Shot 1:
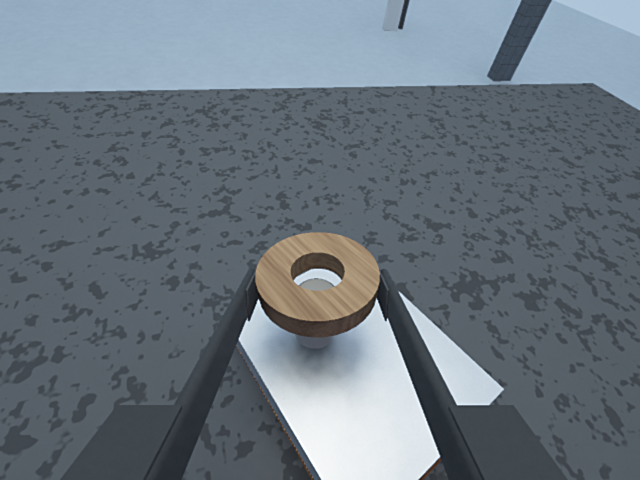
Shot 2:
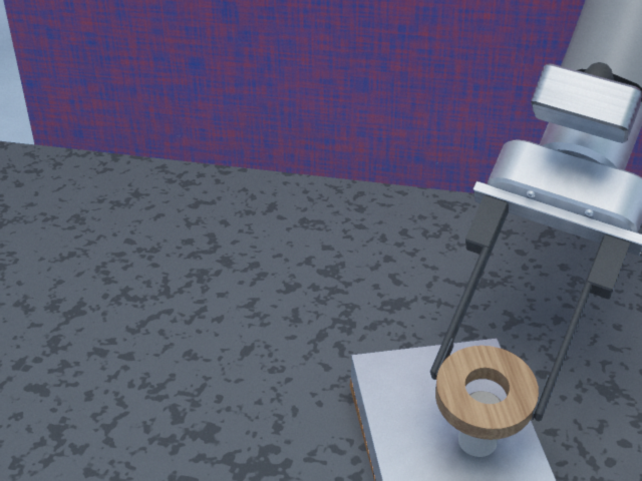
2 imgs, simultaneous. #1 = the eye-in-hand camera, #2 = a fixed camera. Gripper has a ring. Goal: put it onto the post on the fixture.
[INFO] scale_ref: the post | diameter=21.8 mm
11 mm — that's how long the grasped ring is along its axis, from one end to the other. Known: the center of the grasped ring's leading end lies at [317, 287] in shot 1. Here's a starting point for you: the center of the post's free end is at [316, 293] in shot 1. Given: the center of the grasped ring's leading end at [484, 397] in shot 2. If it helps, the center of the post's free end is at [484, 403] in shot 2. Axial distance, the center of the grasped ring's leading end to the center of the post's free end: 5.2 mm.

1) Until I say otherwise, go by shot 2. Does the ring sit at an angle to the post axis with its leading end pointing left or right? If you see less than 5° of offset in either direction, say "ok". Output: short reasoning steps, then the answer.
Leading end at [484, 397]
10 mm back along its center line: [487, 386]
If it were straight, that would be at [487, 384]
The difference has a component of 0.4 px right
At about 1.89 px/mm, that's 0.4 / 1.89 = 0.2 mm
Its back end leans asin(0.2 / 10) = 1° that way, so its leading end points left
=> ok
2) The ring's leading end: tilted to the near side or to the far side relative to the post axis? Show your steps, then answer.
Leading end at [484, 397]
10 mm back along its center line: [487, 386]
If it were straight, that would be at [487, 384]
The difference has a component of 1.3 px to the near side
At about 1.39 px/mm, that's 1.3 / 1.39 = 0.9 mm
Its back end leans asin(0.9 / 10) = 5° that way, so its leading end points to the far side
=> Far side
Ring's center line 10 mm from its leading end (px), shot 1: [317, 271]
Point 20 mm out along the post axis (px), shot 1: [318, 265]
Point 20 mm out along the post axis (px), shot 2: [488, 379]
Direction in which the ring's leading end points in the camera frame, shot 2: [0.00, 0.70, 0.72]
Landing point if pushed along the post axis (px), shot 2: [483, 403]
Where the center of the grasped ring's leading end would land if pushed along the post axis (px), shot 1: [317, 293]
